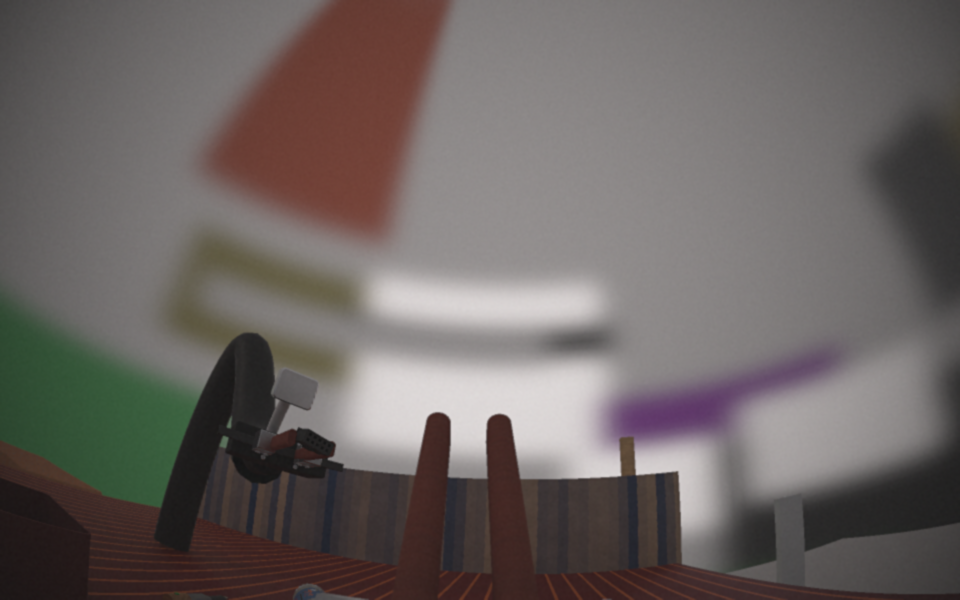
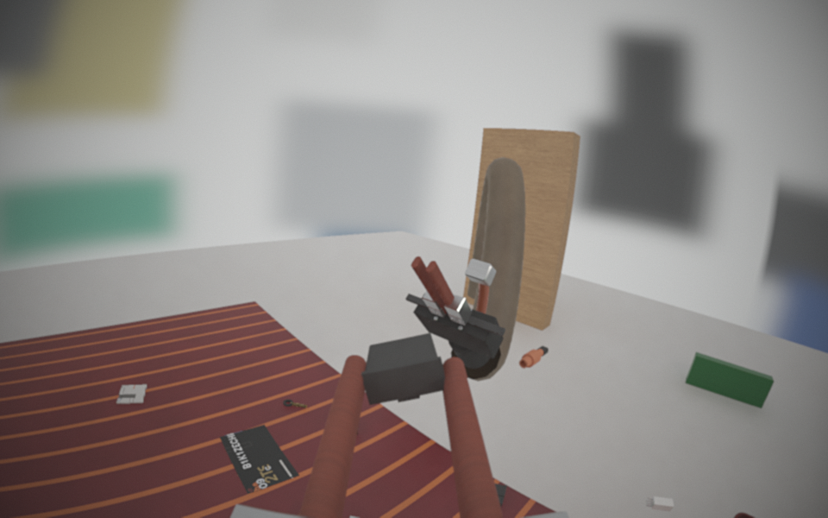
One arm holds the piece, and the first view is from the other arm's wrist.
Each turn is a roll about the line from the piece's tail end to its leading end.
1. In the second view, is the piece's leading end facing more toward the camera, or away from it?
away
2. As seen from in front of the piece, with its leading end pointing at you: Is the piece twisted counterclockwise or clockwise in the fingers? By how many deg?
clockwise, 13 deg
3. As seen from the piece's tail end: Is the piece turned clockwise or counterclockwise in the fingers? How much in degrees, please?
counterclockwise, 13 deg
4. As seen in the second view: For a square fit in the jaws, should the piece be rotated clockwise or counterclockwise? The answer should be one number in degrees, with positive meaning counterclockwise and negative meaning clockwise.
-13
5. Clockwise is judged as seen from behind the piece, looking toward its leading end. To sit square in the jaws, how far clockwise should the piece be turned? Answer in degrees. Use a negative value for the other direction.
13
